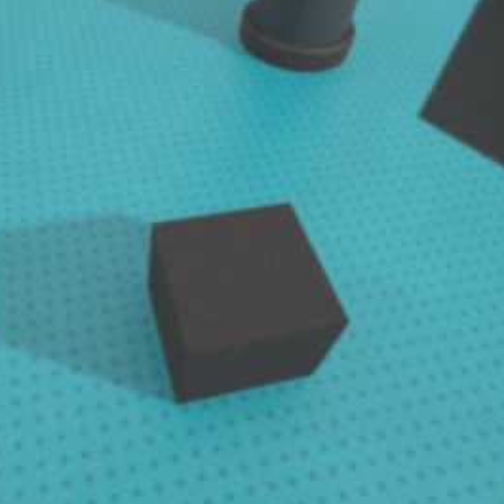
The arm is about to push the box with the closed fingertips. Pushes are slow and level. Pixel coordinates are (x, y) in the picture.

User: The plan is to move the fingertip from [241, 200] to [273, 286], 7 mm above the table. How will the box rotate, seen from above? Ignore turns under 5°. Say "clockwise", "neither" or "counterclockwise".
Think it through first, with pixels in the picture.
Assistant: In the picture, it goes mostly down.
The center of mass is at [234, 301]. Projected to the push's height, it's at [227, 322].
The push's line passes right of the center of mass.
Pushing down, right of the center of mass, turns it clockwise.
Answer: clockwise
